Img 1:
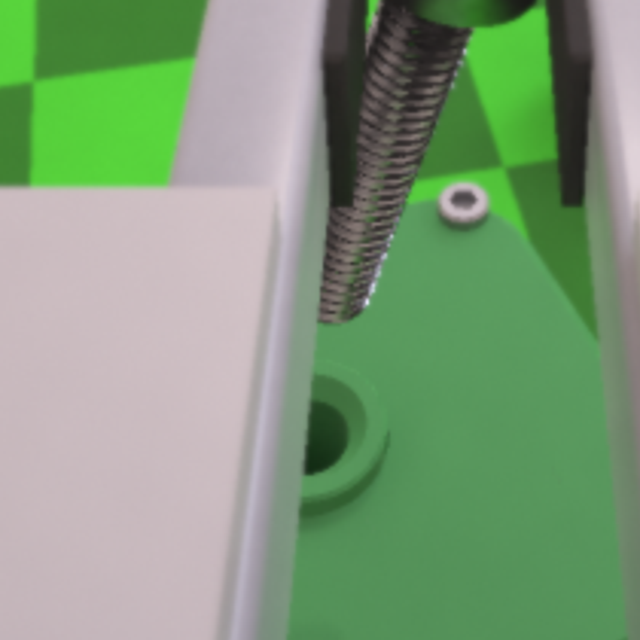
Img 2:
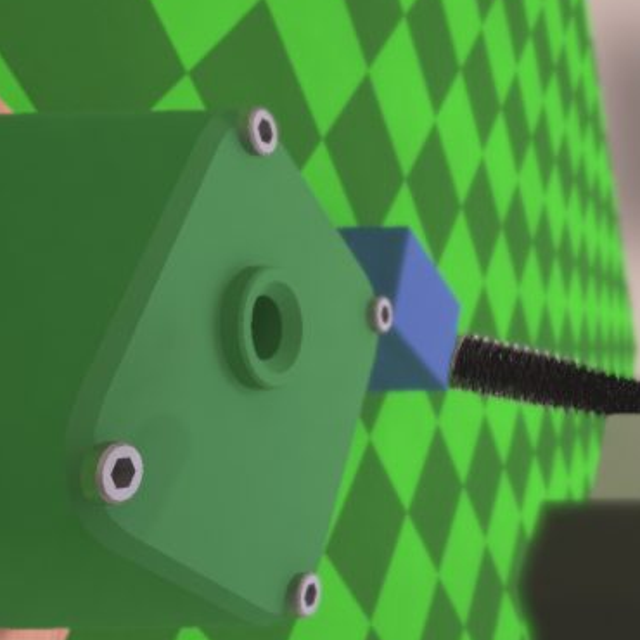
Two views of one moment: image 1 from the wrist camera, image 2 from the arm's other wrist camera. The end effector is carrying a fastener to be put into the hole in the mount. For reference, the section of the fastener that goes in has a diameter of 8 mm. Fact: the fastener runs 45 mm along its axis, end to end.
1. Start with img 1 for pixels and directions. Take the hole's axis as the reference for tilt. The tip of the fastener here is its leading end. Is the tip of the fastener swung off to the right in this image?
No.
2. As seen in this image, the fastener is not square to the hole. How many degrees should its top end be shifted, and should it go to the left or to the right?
15.7 degrees, to the left
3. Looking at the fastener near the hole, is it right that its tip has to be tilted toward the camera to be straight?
Yes
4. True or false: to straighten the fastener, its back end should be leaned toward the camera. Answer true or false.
false
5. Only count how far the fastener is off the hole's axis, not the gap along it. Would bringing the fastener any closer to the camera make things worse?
Yes
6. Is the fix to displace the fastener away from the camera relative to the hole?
Yes
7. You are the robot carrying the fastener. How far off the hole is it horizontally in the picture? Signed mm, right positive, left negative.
+2.8 mm
